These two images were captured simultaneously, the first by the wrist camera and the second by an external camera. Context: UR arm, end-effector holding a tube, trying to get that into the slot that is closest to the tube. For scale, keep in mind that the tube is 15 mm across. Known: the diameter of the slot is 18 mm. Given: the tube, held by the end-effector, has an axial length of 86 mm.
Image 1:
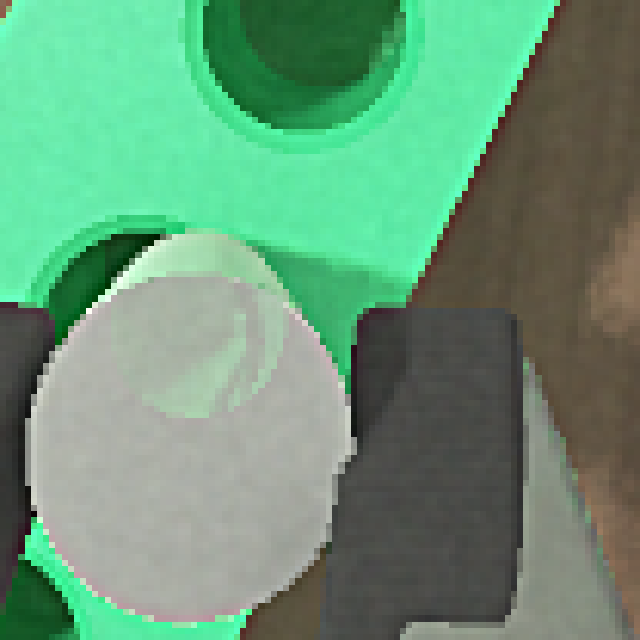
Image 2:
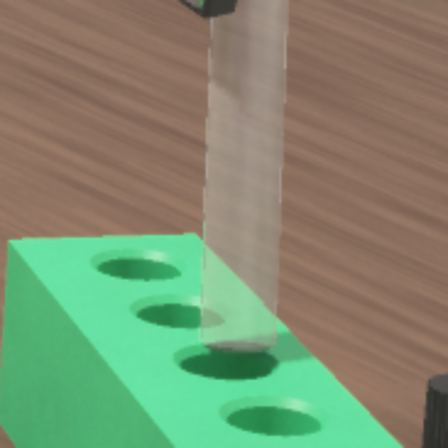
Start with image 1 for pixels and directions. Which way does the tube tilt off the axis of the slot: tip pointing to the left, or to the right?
Left
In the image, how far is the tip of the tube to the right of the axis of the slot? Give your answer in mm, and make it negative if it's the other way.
5
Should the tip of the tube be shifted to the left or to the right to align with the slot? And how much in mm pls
Left, 5 mm
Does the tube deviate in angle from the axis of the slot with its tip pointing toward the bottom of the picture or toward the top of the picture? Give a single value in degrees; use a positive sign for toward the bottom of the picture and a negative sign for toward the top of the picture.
8
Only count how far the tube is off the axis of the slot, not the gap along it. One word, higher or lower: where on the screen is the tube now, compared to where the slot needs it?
higher
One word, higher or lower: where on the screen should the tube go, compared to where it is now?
lower
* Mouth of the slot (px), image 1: (140, 341)
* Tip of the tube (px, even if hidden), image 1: (198, 322)
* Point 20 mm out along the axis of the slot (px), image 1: (105, 401)
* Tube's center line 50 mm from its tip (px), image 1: (194, 374)
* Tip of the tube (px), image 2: (237, 347)
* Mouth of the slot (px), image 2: (225, 361)
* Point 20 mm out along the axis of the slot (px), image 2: (233, 263)
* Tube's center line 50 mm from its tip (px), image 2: (246, 93)
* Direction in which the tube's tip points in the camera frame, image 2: [-0.04, 1.00, 0.06]
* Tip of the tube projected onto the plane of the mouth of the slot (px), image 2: (237, 353)
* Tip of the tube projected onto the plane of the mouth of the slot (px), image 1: (199, 318)
